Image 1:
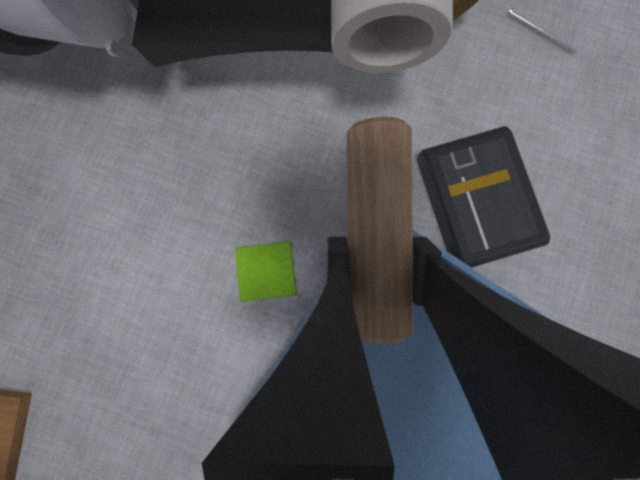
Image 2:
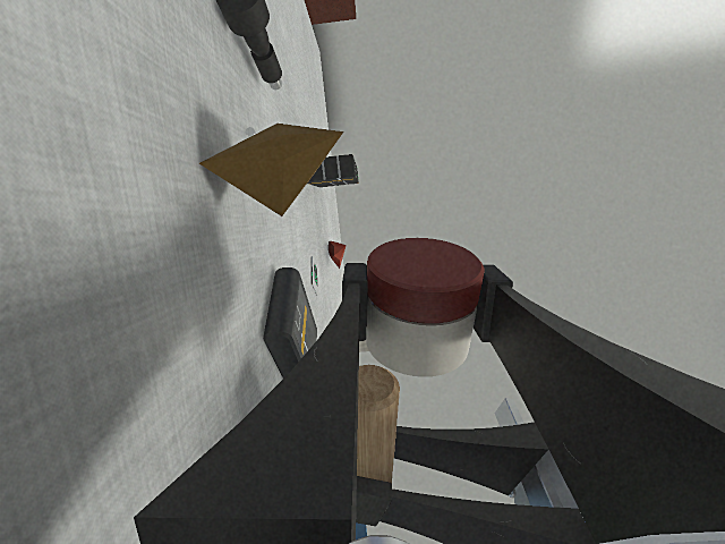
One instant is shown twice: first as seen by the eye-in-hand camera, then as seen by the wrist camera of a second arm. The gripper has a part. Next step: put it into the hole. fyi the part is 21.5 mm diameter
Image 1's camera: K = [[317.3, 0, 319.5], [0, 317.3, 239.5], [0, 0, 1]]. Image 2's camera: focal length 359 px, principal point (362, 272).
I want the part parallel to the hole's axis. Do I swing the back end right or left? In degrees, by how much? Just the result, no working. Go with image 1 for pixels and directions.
0°
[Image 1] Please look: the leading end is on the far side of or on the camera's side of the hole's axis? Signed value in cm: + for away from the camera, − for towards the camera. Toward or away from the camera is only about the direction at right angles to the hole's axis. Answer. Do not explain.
1.5
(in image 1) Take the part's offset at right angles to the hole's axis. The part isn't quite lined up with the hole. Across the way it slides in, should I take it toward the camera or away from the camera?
toward
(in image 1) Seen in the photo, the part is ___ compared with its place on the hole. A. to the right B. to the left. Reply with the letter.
B
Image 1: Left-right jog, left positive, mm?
-3 mm
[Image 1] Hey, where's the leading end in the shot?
(378, 126)
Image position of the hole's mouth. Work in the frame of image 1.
(389, 44)
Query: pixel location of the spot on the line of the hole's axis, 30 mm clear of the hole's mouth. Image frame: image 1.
(389, 149)
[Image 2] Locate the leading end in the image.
(369, 382)
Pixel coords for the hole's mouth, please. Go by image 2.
(416, 340)
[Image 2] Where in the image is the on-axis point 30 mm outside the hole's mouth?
(409, 404)
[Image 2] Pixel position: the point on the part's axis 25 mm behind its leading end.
(368, 429)
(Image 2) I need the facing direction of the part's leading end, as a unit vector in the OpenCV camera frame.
[0.01, -0.87, -0.49]
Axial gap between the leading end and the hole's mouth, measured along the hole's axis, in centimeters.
1.8 cm
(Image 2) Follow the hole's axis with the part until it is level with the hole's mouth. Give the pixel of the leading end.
(370, 341)
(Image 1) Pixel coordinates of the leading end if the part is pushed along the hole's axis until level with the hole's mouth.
(378, 71)
